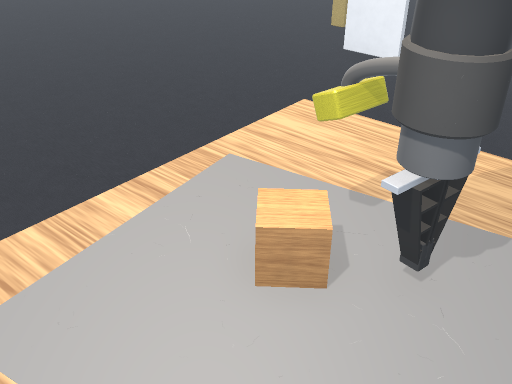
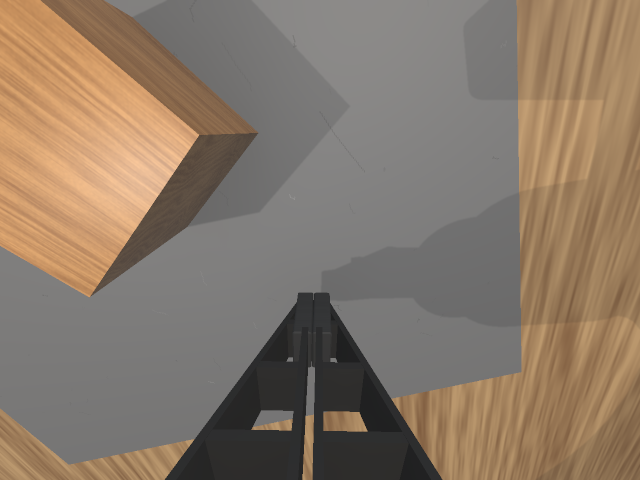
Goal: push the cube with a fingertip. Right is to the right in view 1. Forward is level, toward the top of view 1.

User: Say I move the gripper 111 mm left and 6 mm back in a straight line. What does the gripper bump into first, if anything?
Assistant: The cube
